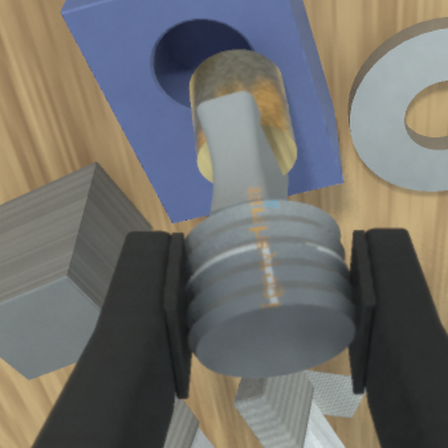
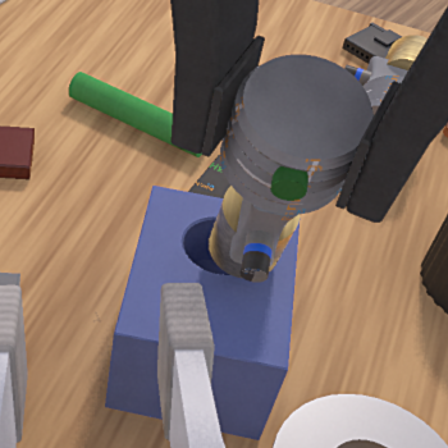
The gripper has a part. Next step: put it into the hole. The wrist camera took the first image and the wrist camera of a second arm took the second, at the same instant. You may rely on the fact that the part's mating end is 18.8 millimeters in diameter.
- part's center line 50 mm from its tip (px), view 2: (295, 131)
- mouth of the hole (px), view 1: (205, 69)
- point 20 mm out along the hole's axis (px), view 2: (236, 188)
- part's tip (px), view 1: (235, 83)
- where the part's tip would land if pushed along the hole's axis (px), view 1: (236, 75)
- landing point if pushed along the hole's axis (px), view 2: (241, 257)

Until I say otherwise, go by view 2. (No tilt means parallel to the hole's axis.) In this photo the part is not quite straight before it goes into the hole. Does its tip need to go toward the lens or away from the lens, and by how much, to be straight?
Toward the lens, 15°

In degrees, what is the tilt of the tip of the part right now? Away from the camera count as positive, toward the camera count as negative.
+15°
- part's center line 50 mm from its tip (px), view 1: (269, 298)

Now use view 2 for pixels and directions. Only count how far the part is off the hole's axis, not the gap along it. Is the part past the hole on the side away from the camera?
No
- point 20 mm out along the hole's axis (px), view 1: (199, 124)
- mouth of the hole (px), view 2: (221, 244)
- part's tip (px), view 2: (243, 248)

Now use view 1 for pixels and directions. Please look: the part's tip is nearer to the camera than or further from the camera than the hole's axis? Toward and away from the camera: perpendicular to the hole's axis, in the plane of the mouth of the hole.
further

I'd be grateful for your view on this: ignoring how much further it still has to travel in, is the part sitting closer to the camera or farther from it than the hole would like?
farther
